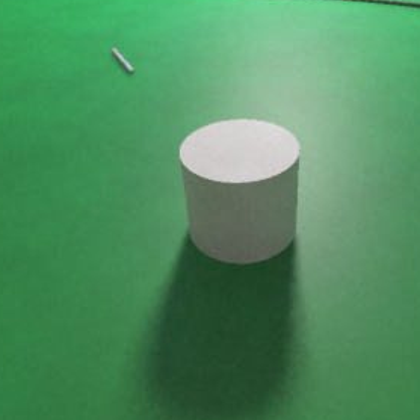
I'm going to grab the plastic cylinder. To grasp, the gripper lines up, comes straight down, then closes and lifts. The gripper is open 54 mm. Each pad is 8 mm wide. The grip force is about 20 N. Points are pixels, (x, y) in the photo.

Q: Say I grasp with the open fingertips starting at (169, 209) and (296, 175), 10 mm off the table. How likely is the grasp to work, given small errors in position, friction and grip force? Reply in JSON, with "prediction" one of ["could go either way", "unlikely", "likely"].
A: {"prediction": "likely"}
